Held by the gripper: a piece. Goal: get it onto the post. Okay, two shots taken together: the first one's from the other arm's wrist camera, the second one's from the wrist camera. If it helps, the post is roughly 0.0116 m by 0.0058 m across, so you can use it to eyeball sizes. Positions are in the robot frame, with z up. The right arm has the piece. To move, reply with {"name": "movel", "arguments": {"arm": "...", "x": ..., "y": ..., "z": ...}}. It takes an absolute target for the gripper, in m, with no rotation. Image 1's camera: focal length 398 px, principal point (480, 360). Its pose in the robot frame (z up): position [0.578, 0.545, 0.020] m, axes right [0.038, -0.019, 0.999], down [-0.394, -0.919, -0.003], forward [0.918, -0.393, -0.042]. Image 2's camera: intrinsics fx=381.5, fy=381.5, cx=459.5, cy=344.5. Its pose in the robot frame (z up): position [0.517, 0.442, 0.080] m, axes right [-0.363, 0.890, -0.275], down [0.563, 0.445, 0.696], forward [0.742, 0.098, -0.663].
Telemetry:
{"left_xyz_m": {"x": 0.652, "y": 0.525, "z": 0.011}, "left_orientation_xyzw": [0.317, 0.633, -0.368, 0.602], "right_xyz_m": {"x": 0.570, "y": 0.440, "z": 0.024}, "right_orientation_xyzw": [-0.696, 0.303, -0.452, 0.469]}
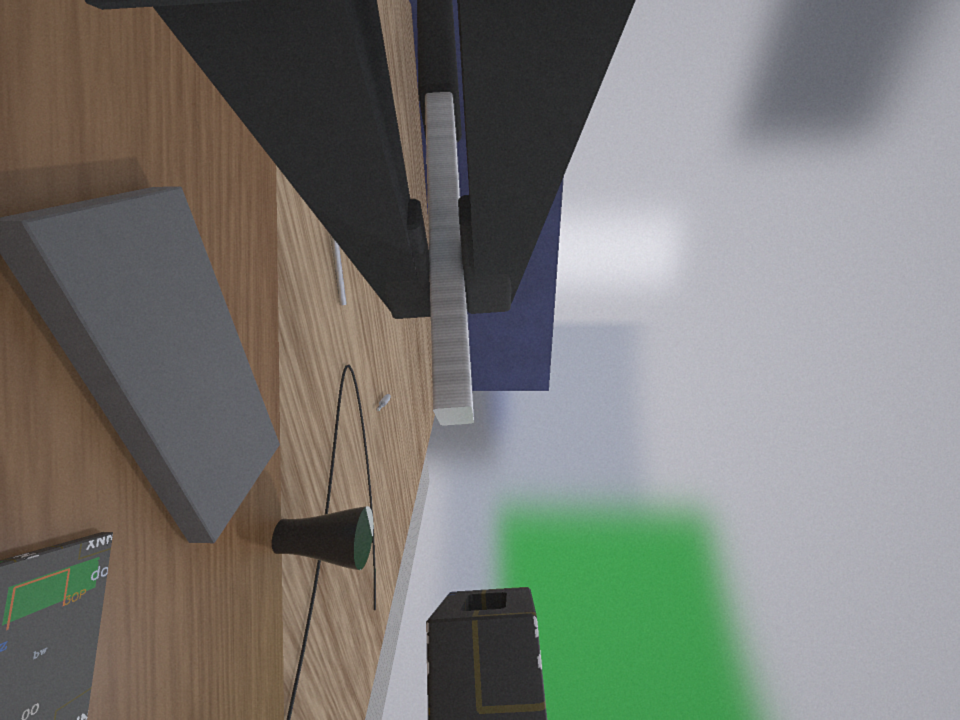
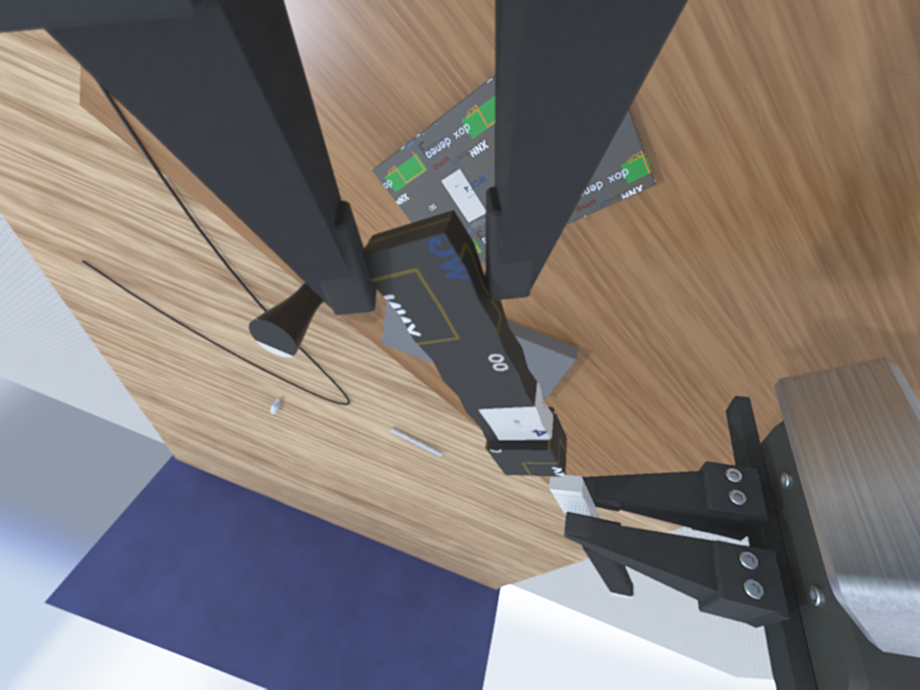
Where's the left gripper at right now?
{"x": 0.652, "y": 0.525, "z": 0.011}
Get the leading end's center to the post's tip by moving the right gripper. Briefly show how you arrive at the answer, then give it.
Now at {"x": 0.570, "y": 0.440, "z": 0.024}
Move by {"x": 0.016, "y": 0.021, "z": -0.005}
x: 0.570 + 0.016 = 0.586
y: 0.440 + 0.021 = 0.461
z: 0.024 - 0.005 = 0.019
=> {"name": "movel", "arguments": {"arm": "right", "x": 0.586, "y": 0.461, "z": 0.019}}
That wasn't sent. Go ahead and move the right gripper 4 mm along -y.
{"name": "movel", "arguments": {"arm": "right", "x": 0.570, "y": 0.436, "z": 0.024}}
